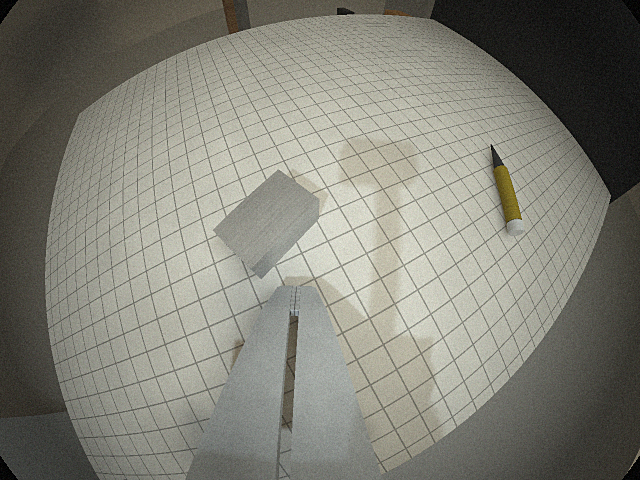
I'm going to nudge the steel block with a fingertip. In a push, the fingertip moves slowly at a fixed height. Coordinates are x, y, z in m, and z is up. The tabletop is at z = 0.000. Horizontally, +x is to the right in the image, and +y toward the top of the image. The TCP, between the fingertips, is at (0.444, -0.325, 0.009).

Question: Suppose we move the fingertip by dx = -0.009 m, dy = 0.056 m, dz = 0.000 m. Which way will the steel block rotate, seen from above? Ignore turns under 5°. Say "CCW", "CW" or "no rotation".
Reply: CCW

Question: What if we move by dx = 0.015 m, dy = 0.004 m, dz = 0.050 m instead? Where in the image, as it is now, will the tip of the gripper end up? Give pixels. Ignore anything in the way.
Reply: (330, 253)

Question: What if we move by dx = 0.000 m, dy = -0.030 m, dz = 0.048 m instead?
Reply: (285, 351)
